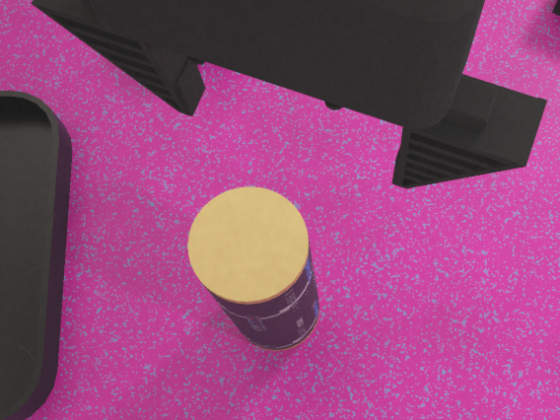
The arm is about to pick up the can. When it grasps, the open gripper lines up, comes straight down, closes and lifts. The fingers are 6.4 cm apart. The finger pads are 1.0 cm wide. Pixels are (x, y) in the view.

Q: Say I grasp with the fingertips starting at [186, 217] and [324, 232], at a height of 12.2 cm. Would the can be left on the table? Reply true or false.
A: false
